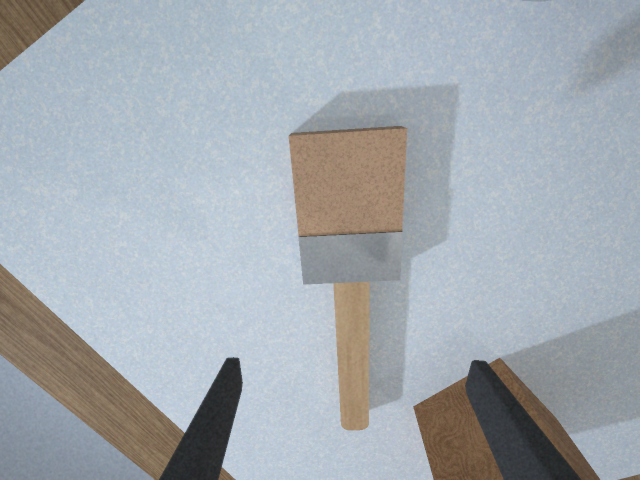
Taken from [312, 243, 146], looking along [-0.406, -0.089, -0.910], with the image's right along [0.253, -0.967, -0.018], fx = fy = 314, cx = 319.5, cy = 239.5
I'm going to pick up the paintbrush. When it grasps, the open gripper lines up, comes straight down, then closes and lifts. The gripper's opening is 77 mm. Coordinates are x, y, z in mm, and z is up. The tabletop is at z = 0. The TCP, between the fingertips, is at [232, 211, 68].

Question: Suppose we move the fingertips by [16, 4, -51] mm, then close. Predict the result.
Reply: The fingers miss it, and close on air.

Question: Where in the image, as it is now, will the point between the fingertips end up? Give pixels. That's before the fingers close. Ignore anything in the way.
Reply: [347, 258]
